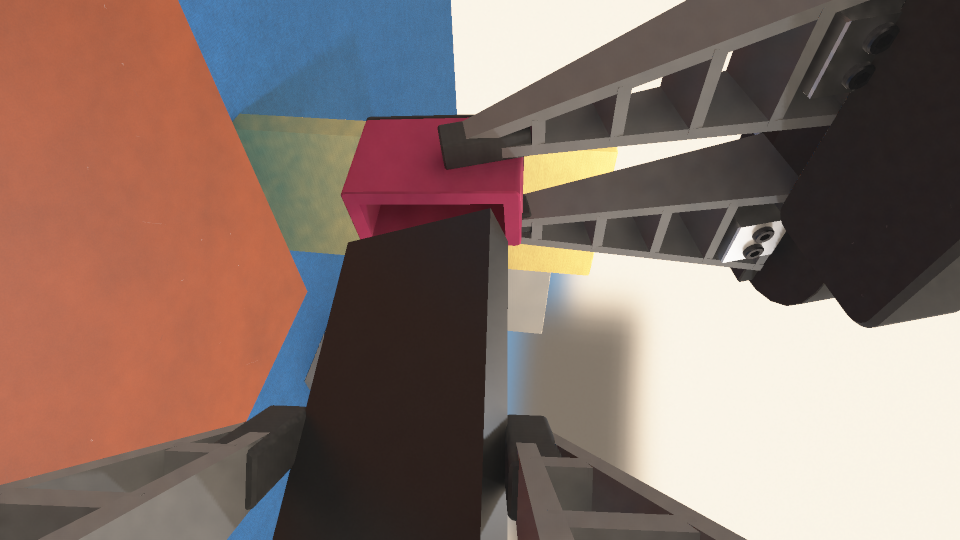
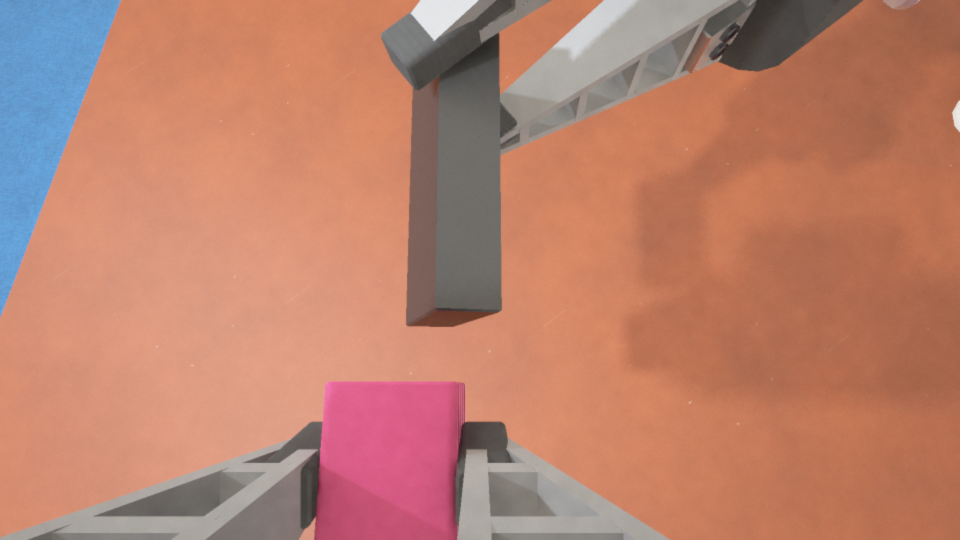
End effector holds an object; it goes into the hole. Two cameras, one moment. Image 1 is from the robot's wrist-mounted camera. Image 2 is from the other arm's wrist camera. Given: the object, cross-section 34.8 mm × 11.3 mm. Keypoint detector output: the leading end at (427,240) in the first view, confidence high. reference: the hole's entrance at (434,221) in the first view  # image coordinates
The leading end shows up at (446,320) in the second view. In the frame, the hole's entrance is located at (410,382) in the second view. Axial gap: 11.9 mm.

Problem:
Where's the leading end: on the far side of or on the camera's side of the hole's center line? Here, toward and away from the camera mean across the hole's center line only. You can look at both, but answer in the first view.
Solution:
camera's side

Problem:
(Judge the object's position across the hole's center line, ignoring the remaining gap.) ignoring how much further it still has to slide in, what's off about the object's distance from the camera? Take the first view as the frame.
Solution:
it's too close

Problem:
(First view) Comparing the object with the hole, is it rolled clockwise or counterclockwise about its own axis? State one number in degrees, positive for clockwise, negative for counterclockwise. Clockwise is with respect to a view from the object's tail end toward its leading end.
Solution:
-16

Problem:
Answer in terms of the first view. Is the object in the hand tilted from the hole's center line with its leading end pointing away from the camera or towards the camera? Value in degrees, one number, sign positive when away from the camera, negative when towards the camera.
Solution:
1

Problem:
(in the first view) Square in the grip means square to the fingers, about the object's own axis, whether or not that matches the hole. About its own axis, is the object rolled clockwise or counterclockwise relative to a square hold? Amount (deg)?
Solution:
counterclockwise, 22°

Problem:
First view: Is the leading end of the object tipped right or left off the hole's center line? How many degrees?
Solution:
left, 2°

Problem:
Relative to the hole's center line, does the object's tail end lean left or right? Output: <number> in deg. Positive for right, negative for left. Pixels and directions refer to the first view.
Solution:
2
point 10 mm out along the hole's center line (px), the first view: (428,252)
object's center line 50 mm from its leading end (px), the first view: (397,472)
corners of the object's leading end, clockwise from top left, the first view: (350,241), (489,208), (505,238), (374,267)
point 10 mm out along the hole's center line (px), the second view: (412,330)
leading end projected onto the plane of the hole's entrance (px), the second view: (445,382)
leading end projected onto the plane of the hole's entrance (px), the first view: (434,202)

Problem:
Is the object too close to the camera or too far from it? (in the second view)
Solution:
Too close

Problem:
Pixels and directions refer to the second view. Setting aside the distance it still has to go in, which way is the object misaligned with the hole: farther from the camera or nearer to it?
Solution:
Nearer
